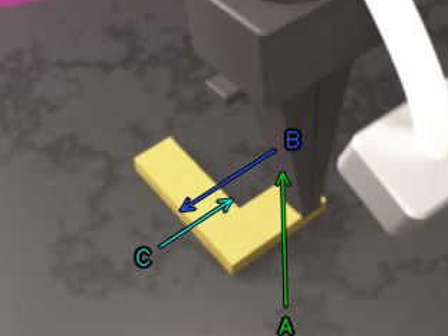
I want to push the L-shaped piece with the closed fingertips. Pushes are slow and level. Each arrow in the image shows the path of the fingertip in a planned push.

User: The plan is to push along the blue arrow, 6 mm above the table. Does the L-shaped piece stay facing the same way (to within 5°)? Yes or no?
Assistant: No
